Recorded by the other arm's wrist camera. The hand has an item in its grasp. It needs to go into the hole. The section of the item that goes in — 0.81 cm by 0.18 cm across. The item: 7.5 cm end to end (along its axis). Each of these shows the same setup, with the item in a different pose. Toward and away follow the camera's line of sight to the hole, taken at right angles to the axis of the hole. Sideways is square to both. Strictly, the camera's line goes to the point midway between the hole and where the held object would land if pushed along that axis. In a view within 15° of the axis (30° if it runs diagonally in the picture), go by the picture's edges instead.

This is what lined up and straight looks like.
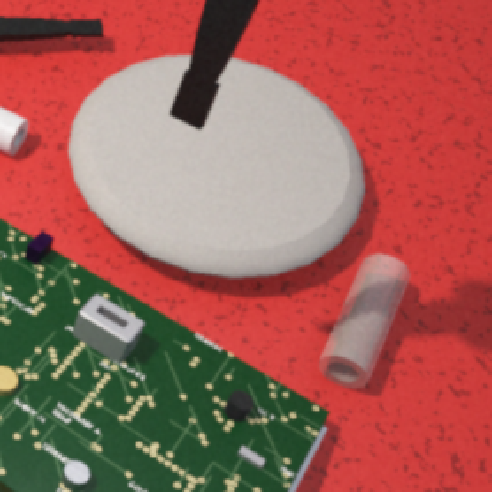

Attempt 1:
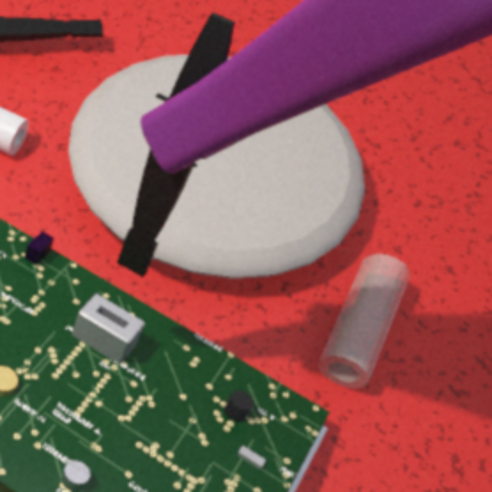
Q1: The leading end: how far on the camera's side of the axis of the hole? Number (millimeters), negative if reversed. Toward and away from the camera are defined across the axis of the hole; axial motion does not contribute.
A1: +0.2

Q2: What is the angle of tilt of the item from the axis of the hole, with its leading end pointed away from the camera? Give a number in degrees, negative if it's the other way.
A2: 0

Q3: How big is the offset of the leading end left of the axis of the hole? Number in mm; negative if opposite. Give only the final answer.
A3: -0.2

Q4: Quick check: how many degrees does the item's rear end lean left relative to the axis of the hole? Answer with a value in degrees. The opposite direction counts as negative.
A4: +1

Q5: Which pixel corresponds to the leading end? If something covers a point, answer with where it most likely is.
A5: [131, 268]

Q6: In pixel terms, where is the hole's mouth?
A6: [112, 316]

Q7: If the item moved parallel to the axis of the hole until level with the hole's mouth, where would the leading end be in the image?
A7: [112, 317]

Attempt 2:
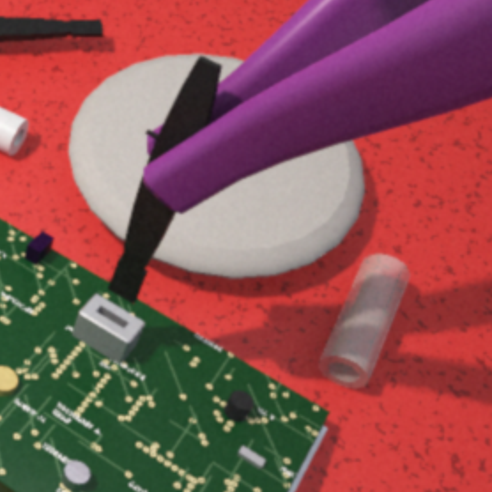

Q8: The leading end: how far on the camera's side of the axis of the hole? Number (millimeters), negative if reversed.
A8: -0.4

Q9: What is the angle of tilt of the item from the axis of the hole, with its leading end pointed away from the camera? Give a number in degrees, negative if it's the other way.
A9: 0

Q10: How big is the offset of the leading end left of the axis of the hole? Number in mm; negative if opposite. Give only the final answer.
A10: -0.3

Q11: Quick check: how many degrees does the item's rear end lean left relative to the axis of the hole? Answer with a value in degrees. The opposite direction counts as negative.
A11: 0

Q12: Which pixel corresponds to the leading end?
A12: [121, 295]

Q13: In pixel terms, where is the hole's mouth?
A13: [112, 316]

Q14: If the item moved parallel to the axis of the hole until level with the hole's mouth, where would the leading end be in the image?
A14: [113, 316]

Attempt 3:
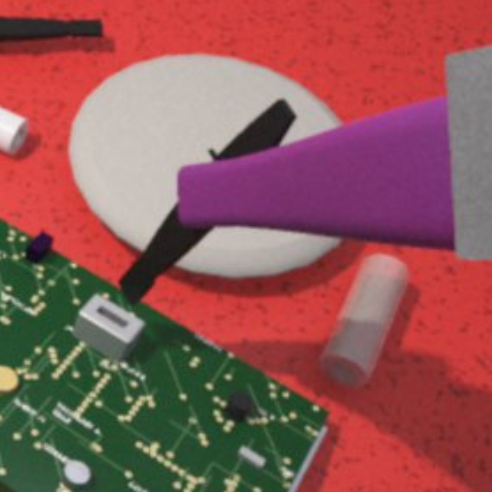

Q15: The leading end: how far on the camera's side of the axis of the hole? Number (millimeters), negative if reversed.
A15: -2.1

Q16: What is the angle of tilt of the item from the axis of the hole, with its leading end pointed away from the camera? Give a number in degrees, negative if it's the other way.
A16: +4

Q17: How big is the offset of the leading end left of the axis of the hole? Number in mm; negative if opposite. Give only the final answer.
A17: -1.3

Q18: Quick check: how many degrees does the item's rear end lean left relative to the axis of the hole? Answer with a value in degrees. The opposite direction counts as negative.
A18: -13

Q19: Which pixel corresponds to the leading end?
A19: [126, 293]

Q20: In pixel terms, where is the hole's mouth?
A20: [112, 316]

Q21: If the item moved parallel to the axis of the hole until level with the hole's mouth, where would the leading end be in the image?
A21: [118, 313]

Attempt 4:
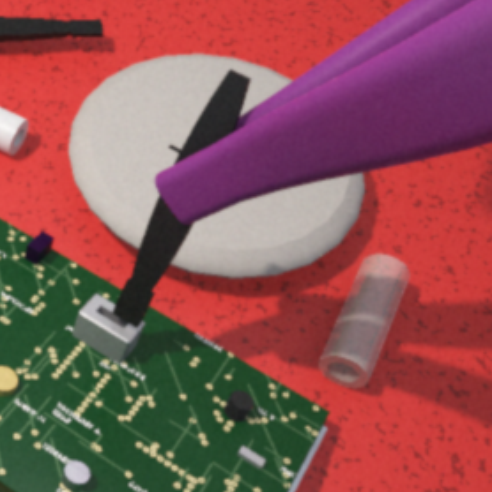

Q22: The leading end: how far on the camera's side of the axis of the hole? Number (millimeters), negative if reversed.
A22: +1.0

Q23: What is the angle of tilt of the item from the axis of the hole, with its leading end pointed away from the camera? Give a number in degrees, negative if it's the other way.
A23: -11

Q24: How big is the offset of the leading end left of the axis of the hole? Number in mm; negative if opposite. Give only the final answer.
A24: -3.6

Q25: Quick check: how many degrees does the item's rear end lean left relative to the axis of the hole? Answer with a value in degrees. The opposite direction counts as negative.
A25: -3

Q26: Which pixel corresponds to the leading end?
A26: [125, 319]

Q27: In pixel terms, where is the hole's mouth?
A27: [112, 316]

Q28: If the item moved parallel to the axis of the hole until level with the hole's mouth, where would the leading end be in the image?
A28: [123, 324]

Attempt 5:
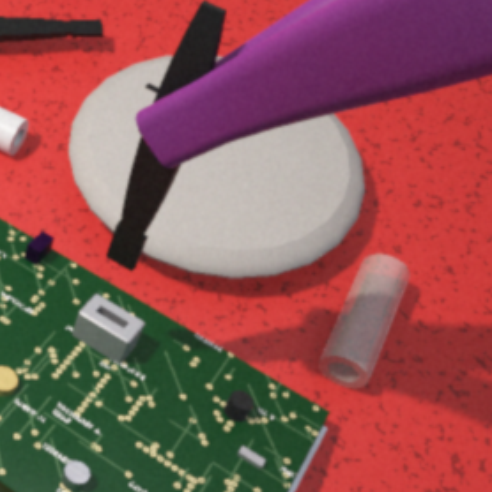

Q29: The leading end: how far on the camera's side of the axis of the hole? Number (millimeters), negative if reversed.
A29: +3.1

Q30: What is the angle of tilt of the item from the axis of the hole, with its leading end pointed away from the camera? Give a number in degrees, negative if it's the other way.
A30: 0

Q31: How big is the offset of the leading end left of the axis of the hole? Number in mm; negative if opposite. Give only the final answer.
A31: +2.9

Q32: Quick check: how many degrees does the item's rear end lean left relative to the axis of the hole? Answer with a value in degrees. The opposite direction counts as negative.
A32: 0

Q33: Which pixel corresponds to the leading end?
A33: [120, 262]

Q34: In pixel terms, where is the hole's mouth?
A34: [112, 316]

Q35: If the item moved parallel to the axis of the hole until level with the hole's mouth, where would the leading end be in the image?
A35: [99, 320]

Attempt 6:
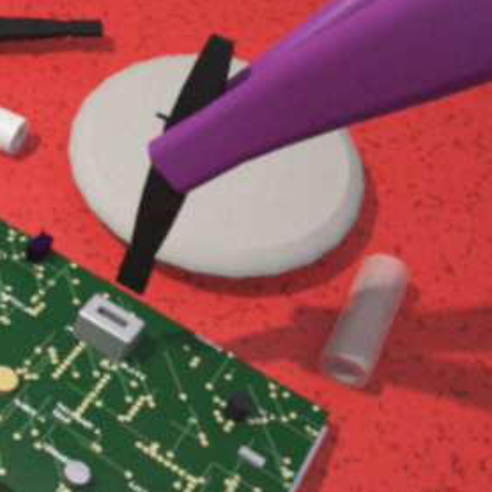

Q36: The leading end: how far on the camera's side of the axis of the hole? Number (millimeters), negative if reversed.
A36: +1.5

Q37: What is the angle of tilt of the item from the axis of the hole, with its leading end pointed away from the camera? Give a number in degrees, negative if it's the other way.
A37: -2

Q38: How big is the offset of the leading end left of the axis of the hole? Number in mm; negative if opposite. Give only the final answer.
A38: -1.4

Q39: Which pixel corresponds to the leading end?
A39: [129, 287]

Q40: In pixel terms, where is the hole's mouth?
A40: [112, 316]

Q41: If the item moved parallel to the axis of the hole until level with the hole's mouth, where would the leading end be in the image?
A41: [115, 322]

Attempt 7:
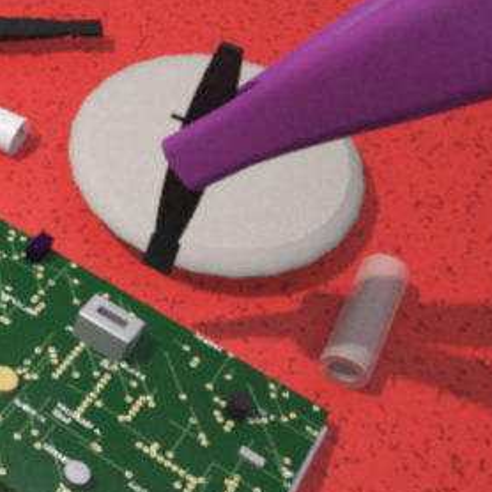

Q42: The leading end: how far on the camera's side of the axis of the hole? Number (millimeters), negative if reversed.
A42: -11.7

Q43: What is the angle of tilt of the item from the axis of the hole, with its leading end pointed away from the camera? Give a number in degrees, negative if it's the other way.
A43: +6

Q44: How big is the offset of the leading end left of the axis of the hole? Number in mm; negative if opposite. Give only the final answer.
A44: -6.2

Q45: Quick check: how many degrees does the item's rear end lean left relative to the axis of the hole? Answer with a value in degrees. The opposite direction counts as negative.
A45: +2

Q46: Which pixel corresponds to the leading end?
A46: [156, 268]

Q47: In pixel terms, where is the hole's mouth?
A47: [112, 316]

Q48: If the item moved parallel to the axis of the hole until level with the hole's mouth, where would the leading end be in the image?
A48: [144, 297]
